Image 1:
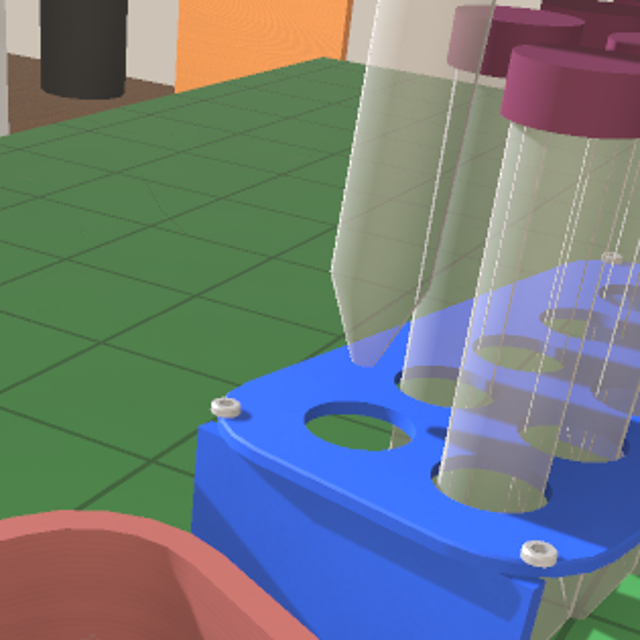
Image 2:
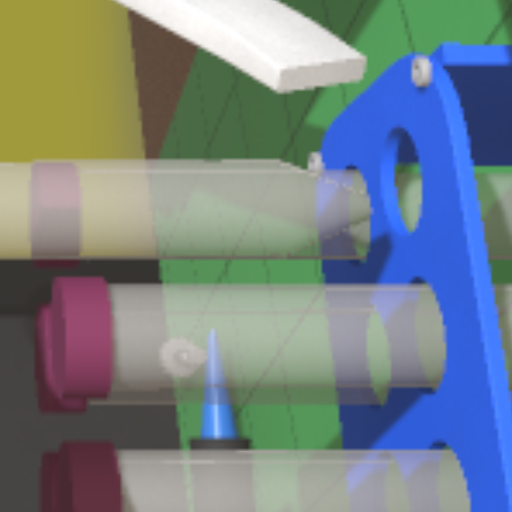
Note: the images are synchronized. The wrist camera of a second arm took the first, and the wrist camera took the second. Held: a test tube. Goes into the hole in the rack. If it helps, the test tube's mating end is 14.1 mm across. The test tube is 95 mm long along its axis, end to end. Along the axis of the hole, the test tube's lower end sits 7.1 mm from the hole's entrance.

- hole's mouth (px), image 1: [359, 424]
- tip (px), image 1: [363, 361]
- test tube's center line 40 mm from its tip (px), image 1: [422, 69]
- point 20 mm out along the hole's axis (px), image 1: [380, 290]
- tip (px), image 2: [367, 207]
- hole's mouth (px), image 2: [400, 181]
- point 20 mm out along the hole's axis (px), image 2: [268, 181]
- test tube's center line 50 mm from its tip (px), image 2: [23, 210]
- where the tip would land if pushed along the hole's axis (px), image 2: [415, 207]
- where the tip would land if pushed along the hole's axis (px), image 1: [356, 406]
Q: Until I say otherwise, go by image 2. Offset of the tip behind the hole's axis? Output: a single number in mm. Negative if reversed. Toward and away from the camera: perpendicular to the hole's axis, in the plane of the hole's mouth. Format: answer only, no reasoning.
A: -5.3
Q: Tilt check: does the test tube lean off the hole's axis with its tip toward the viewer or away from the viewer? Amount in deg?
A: toward, 3 degrees
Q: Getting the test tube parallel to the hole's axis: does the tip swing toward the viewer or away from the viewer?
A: away
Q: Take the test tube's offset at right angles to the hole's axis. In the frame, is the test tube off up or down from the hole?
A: down
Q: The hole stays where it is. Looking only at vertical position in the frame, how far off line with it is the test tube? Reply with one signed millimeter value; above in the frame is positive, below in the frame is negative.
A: -3.7 mm
